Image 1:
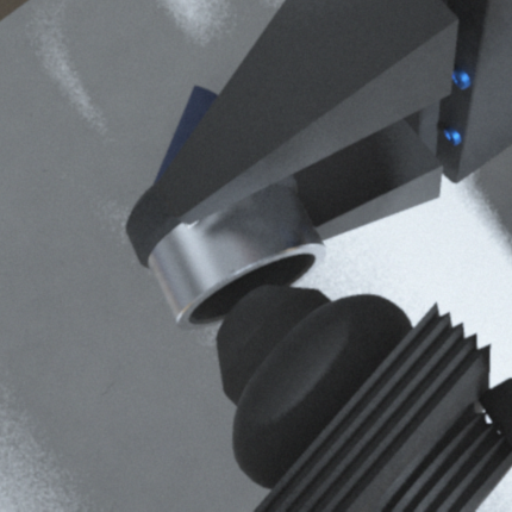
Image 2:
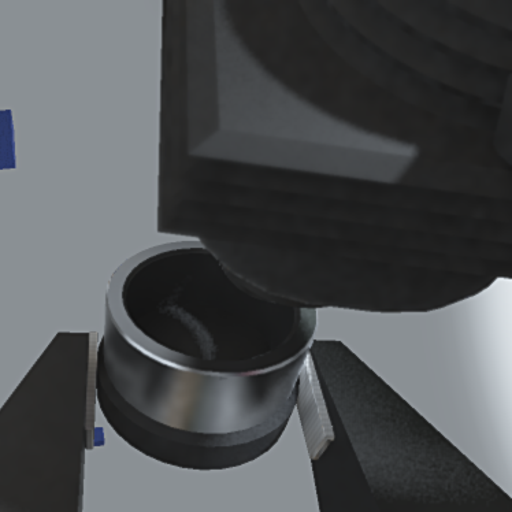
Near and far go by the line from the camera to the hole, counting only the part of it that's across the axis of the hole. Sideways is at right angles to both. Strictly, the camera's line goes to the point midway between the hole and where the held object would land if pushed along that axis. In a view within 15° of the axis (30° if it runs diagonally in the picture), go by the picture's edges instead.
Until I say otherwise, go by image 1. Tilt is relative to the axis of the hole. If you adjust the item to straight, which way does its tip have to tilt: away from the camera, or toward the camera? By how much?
Toward the camera, 11 degrees
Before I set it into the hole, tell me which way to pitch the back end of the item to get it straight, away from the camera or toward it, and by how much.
Away from the camera by 11°
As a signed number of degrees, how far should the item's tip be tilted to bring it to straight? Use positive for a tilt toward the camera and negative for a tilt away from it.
+11°
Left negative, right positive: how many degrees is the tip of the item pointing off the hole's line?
-19°
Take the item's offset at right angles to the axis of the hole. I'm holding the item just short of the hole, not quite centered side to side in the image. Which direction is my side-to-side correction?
Rightward.
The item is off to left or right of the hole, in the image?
Left
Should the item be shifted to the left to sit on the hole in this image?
No
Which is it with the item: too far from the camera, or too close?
Too close to the camera, 9.0 mm.
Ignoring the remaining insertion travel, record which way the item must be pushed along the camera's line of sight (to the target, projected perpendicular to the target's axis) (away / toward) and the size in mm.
Away, 9.0 mm
